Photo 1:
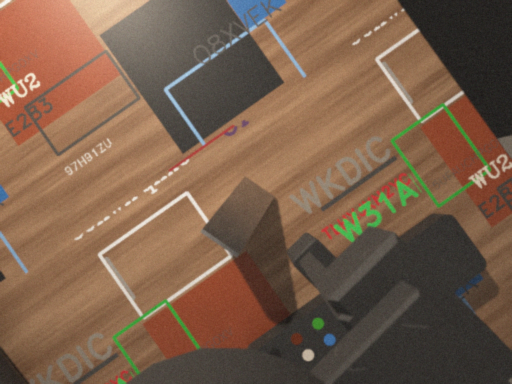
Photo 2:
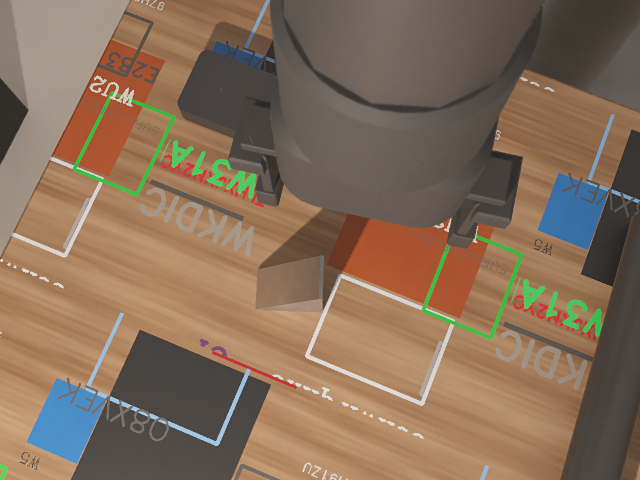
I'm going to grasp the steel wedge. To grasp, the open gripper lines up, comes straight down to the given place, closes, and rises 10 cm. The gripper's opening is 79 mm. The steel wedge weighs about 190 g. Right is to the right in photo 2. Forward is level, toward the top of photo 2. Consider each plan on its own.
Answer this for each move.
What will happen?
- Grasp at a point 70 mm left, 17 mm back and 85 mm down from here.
A finger hits the steel wedge on the way in.
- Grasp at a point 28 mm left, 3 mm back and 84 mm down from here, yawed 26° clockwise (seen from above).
It slips out as the fingers close.
